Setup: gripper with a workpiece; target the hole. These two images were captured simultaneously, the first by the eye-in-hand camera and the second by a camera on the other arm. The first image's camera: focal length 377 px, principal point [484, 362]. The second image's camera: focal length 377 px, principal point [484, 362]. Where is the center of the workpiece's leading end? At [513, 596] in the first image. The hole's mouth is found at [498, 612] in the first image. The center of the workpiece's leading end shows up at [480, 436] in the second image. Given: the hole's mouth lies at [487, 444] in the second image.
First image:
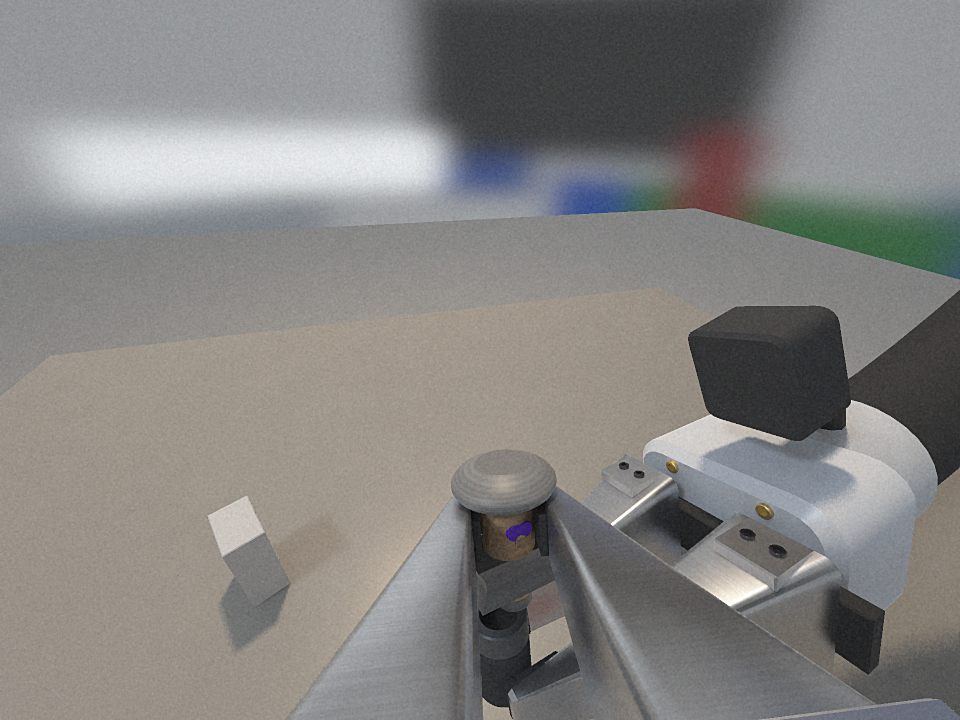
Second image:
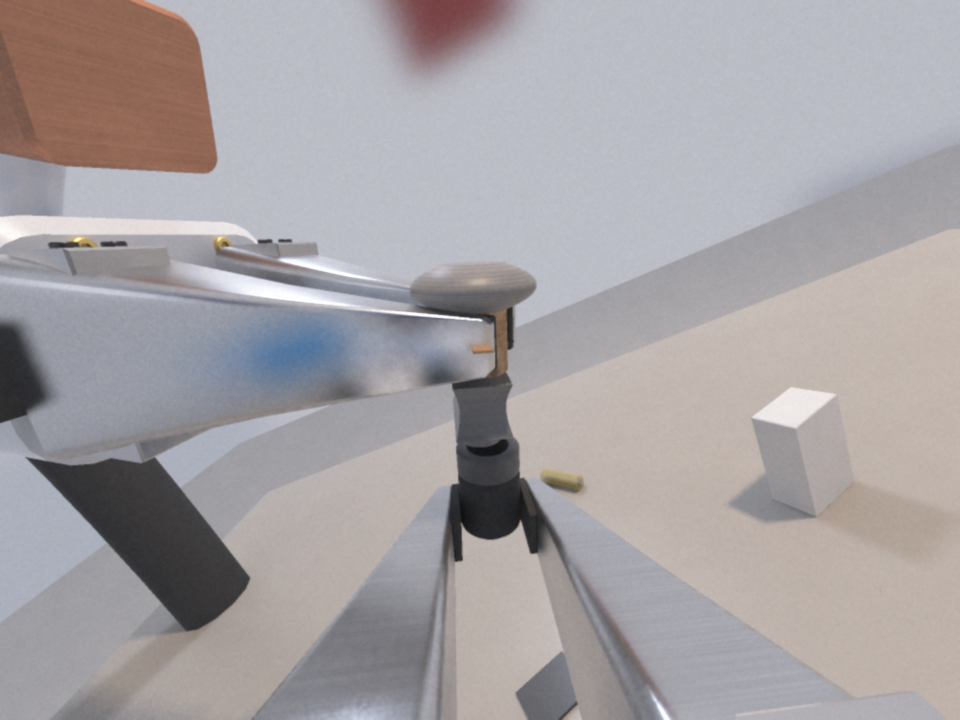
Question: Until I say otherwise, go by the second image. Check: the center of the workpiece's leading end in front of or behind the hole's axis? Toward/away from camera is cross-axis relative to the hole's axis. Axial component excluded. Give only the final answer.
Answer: in front
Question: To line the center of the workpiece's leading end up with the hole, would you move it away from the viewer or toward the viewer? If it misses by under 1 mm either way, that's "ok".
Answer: away
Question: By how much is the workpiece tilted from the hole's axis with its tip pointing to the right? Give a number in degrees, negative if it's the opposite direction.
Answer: 0
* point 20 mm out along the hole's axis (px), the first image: [492, 549]
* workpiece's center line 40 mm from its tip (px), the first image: [501, 462]
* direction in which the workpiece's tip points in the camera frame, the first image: [0.09, 0.97, 0.21]
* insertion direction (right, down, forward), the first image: [0.08, 0.97, 0.21]
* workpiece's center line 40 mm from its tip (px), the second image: [472, 263]
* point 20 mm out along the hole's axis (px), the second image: [484, 370]
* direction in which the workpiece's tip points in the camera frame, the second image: [0.04, 0.95, 0.30]
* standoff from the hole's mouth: 4.8 mm
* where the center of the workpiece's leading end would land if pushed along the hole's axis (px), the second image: [481, 454]
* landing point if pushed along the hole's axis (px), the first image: [514, 611]
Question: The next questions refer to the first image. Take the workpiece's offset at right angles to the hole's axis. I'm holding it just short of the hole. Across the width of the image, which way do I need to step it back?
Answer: To the left.
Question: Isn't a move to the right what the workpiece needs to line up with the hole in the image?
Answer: No
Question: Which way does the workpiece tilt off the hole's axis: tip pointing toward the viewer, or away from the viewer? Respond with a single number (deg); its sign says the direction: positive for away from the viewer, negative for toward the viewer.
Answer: 0
